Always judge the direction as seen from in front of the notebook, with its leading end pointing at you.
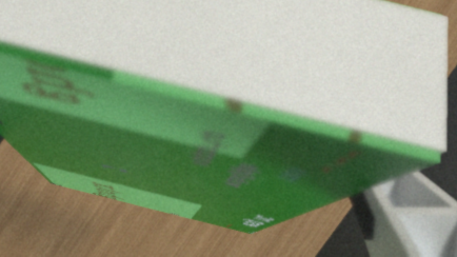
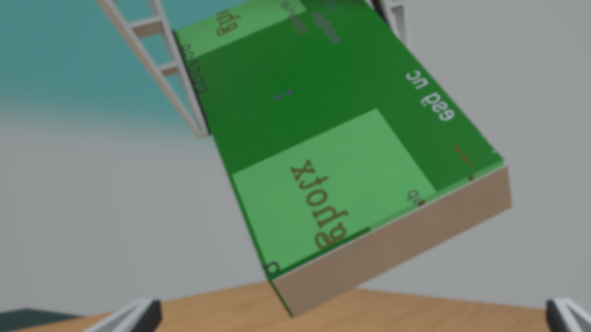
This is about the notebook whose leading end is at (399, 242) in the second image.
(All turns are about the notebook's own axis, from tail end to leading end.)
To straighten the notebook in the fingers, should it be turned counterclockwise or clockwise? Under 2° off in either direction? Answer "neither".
Clockwise

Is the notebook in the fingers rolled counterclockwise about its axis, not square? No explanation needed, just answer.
Yes
